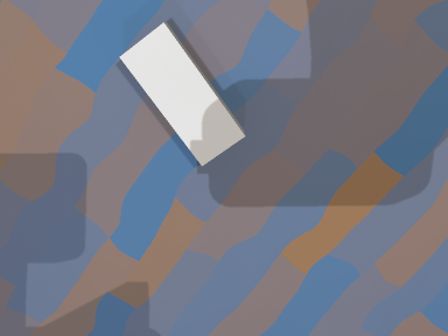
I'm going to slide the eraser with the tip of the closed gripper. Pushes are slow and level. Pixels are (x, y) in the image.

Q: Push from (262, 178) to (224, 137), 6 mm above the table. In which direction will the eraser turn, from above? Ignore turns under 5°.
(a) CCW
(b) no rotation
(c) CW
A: b
